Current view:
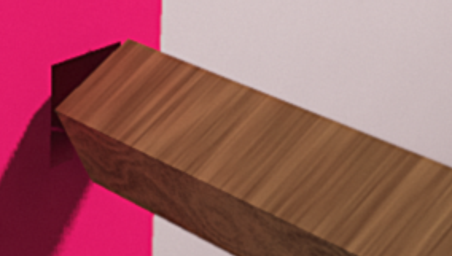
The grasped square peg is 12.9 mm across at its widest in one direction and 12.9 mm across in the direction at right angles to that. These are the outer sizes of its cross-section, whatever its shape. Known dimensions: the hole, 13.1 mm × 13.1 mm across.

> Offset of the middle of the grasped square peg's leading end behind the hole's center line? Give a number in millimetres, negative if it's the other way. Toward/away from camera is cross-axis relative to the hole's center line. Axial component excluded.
0
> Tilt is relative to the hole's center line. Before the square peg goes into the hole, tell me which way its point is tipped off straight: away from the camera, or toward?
Away
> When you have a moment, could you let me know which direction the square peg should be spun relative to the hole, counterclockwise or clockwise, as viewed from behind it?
Clockwise
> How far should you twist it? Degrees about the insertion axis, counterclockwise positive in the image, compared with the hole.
-31
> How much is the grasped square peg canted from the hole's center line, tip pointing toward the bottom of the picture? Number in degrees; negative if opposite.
-6
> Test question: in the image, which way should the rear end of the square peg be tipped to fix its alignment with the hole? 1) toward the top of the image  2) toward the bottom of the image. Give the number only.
1
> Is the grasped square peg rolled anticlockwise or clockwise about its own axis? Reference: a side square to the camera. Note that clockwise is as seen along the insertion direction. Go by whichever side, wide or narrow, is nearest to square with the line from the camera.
clockwise
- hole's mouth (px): (86, 103)
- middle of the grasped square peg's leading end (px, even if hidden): (106, 109)
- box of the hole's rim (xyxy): [50, 40, 120, 168]
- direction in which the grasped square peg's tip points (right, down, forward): [-0.65, -0.34, 0.68]
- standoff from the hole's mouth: 3 mm
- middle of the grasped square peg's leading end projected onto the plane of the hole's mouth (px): (85, 103)
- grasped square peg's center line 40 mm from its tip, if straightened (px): (412, 200)
